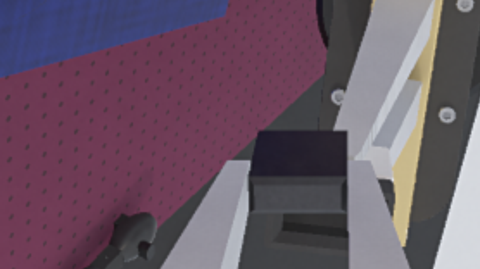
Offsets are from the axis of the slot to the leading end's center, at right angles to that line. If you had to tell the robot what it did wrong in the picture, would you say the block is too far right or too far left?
I'd say it's too far left.

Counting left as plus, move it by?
-5 mm

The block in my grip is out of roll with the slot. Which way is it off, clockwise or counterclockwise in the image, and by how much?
Counterclockwise, by 7°.

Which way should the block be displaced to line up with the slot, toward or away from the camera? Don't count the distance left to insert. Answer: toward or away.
away

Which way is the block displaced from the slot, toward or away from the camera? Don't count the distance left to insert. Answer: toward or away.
toward
